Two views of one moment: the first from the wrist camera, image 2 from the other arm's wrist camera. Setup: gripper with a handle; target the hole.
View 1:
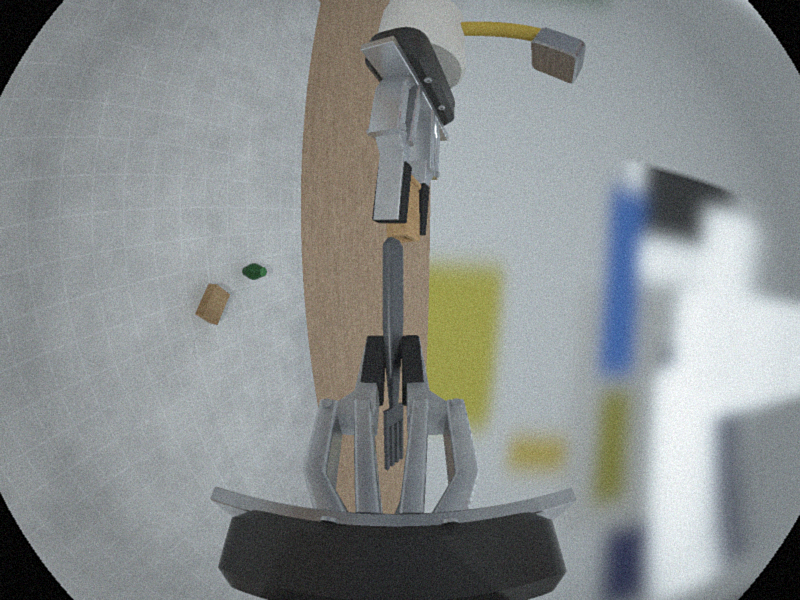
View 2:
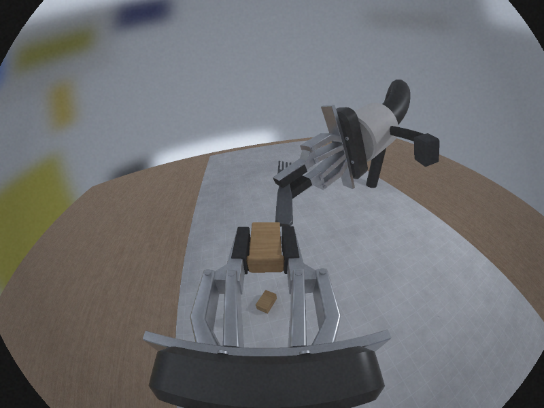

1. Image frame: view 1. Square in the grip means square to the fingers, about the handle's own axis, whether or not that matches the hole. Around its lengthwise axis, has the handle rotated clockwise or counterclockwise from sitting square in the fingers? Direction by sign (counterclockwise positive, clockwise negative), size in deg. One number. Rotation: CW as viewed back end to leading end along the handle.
+30
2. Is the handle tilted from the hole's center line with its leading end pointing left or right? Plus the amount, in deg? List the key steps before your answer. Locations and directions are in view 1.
Leading end at (393, 239)
50 mm back along its center line: (393, 328)
If it were straight, that would be at (394, 327)
The difference has a component of 1.0 px left
At about 1.8 px/mm, that's 1.0 / 1.8 = 0.6 mm
Its back end leans asin(0.6 / 50) = 1° that way, so its leading end points right
So: Right, 1 deg
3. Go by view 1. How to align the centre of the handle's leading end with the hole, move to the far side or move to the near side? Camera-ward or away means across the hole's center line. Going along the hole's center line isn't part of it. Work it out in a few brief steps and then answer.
View 1: leading end at (393, 239), hole at (403, 239)
View 2: leading end at (284, 225), hole at (265, 228)
Let g be the gap along the axis, d the offset away from view 1's camera, and s the offset to the right in view 1
s ≈ -6.2 mm
In view 1 it looks 0.1 mm out along the axis: 0.98 g + 0.2 d = 0.1
In view 2 it looks 15.8 mm across the axis (right is positive): -0.91 d - 0.42 s = 15.8
Solving: g = 3.1 mm, d = -14.5 mm
So: Far side
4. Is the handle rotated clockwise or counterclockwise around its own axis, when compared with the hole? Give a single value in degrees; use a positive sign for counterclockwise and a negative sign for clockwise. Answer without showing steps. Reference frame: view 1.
+8
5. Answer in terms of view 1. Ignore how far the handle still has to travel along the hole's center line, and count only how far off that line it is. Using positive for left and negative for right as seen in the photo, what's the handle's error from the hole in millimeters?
+6.2 mm
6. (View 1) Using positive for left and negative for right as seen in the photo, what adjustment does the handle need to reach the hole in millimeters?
-6.2 mm
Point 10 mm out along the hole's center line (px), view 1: (404, 254)
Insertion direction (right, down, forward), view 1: [-0.01, -1.00, 0.00]
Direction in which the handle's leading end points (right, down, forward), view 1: [0.00, -1.00, 0.08]
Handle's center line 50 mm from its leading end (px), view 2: (284, 193)
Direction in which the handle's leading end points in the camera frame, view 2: [-0.04, 0.58, -0.81]
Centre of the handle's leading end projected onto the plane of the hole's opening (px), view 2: (284, 227)
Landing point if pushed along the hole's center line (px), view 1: (393, 234)
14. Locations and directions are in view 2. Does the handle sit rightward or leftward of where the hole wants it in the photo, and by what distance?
Rightward, 15.8 mm
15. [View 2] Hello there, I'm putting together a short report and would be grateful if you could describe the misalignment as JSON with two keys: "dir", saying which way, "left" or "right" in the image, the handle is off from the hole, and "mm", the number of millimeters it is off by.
{"dir": "right", "mm": 15.8}
